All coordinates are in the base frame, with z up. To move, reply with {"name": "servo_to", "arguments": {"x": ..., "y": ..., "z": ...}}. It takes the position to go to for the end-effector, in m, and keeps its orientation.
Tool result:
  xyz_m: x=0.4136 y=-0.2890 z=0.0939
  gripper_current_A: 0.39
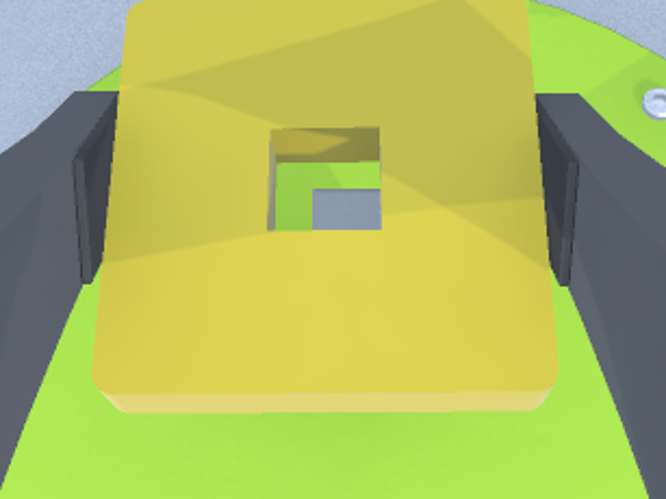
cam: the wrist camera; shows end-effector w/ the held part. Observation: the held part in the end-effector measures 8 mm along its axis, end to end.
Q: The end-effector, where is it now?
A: x=0.4136 y=-0.2890 z=0.0939
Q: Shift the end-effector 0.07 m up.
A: {"name": "servo_to", "arguments": {"x": 0.4136, "y": -0.2890, "z": 0.1639}}
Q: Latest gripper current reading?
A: 0.39 A
